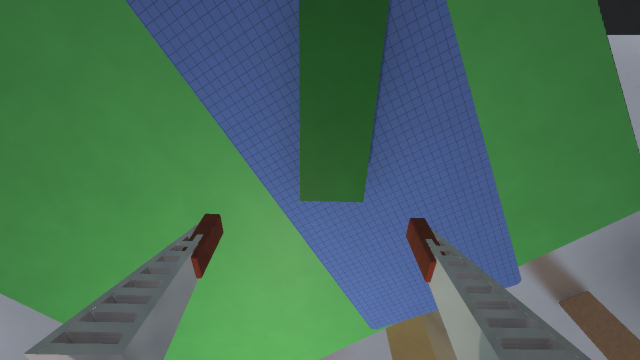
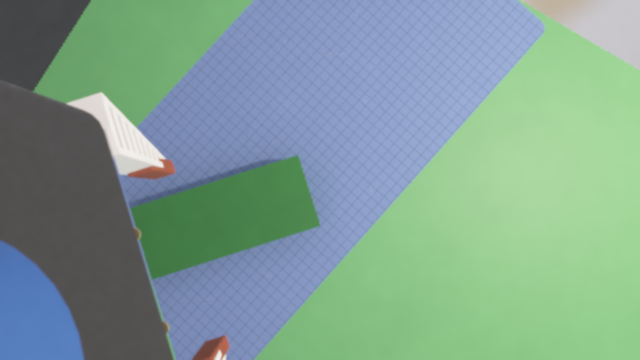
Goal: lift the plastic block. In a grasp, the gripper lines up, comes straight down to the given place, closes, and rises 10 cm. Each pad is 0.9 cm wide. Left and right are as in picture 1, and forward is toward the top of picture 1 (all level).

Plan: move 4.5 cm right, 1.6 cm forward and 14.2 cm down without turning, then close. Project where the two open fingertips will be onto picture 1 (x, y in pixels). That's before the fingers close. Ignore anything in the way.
(317, 114) and (414, 116)

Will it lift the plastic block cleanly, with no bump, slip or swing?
No.
